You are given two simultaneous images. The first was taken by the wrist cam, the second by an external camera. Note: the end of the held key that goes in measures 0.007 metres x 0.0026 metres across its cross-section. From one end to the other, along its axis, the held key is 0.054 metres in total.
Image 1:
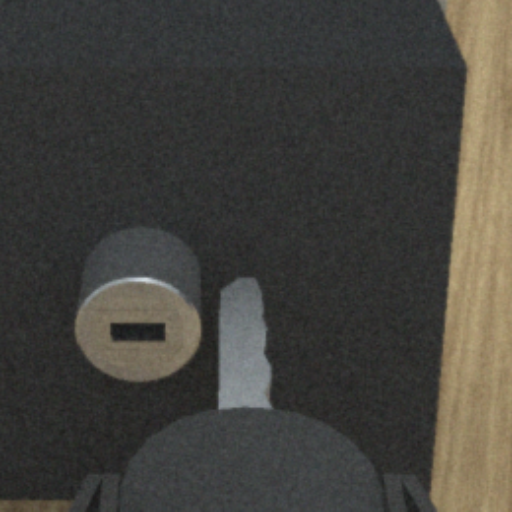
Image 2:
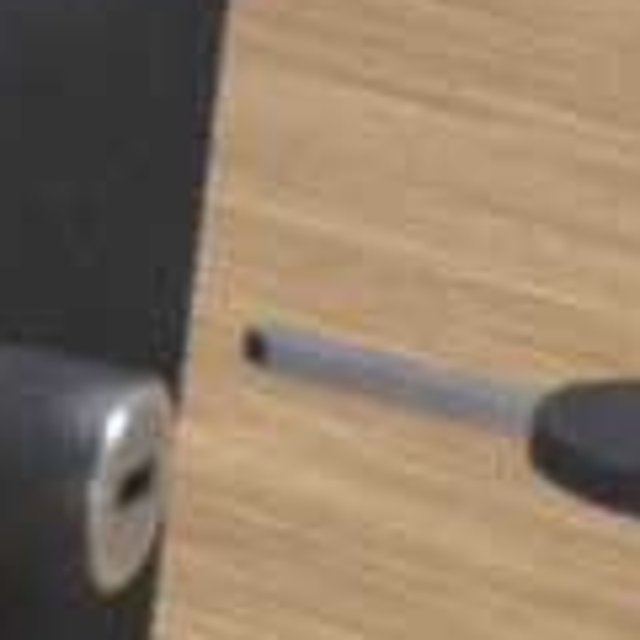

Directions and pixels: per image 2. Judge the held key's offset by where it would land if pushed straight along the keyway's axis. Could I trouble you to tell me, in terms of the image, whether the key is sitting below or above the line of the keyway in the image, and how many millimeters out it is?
Above, 13.6 mm
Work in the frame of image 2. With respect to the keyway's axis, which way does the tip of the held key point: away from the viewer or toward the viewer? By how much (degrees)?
0°
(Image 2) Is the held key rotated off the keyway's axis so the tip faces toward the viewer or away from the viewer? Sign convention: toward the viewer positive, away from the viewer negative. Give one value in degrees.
0
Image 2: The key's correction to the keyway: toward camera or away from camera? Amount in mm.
Toward camera, 11.2 mm.
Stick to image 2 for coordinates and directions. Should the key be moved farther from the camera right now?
No
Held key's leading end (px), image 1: [246, 286]
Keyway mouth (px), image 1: [138, 332]
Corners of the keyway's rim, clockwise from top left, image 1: [110, 322], [165, 322], [165, 341], [111, 341]
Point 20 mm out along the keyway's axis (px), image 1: [130, 429]
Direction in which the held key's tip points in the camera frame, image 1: [0.02, -0.42, 0.91]
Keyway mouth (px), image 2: [135, 485]
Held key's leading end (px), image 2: [248, 338]
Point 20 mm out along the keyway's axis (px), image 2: [368, 539]
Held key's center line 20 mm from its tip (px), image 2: [474, 398]
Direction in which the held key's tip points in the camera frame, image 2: [-0.92, -0.22, 0.32]
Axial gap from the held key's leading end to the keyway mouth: 2.9 mm
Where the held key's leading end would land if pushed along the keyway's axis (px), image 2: [215, 331]
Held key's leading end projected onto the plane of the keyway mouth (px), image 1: [246, 273]
